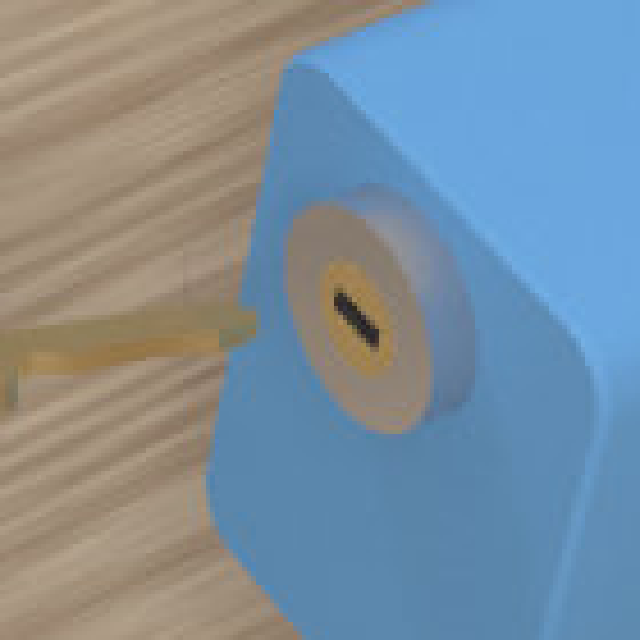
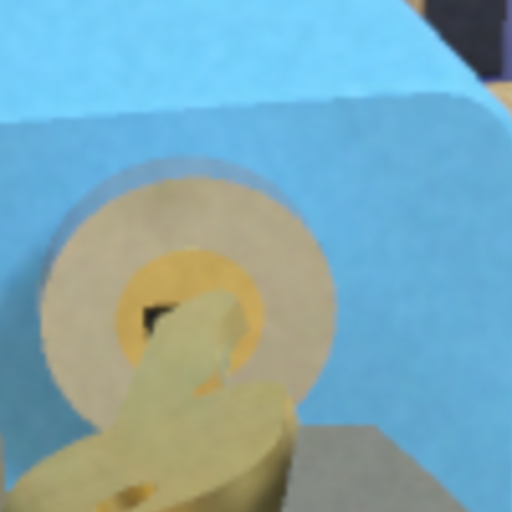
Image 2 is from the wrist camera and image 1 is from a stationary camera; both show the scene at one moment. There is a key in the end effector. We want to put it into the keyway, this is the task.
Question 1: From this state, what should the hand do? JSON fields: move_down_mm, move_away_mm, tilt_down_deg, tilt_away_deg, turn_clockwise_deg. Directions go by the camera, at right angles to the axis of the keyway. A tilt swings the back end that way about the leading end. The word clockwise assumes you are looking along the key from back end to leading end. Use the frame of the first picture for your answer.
{"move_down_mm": 3.9, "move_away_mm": 6.2, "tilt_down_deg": 13, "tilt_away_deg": -3, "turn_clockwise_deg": 19}
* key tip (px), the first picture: x=254, y=322
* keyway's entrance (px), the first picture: x=356, y=319
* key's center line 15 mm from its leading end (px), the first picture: x=128, y=340
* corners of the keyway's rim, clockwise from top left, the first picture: x=337, y=284, x=381, y=332, x=376, y=353, x=332, y=305
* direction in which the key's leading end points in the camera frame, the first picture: [0.91, -0.15, 0.39]
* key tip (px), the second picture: x=210, y=307
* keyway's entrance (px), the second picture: x=189, y=319
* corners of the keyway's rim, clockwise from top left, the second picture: x=143, y=306, x=234, y=298, x=235, y=332, x=145, y=340
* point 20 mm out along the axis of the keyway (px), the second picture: x=214, y=410
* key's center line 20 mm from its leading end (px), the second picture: x=183, y=386
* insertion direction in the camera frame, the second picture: [-0.19, -0.39, 0.90]
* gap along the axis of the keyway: 15.6 mm
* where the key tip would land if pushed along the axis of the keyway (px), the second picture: x=191, y=243
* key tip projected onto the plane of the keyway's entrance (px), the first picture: x=369, y=275
